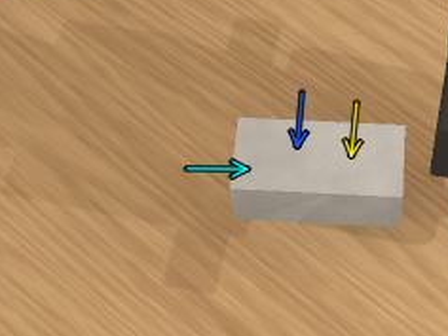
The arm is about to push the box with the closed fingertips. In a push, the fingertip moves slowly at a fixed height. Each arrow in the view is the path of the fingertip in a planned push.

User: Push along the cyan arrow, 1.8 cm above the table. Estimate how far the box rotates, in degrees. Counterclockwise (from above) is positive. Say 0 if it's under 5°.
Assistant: 0
